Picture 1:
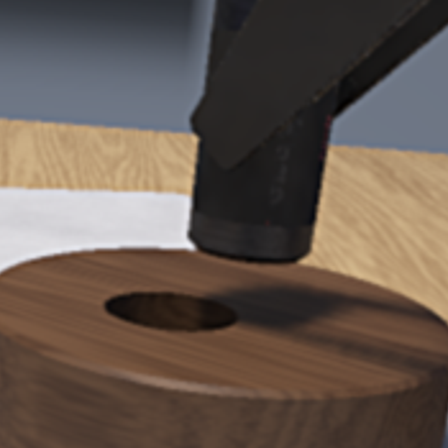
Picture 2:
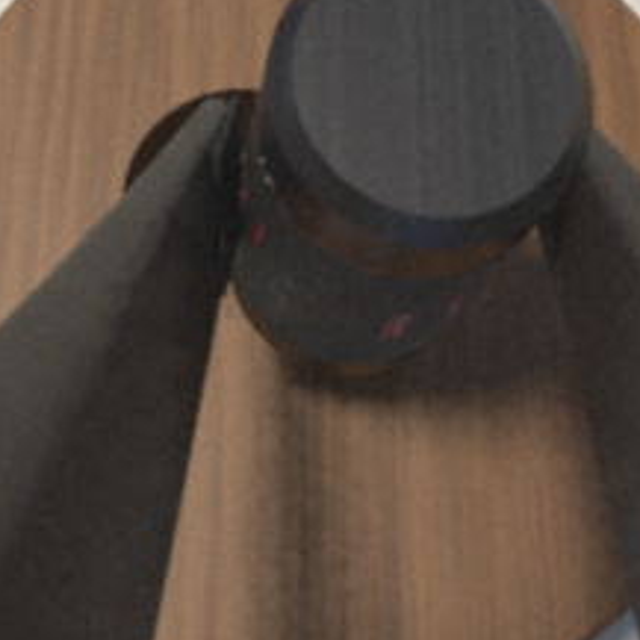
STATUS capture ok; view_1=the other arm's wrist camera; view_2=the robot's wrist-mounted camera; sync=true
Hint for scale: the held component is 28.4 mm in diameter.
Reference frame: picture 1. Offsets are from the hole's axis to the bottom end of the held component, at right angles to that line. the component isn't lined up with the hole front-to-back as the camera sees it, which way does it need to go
forward, toward the camera
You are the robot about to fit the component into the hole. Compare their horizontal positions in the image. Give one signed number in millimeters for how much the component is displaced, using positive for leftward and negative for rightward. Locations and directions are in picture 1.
-15.8 mm
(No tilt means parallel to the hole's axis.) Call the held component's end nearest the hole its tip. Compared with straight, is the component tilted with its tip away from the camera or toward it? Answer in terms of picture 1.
It's tilted with its tip toward the camera.
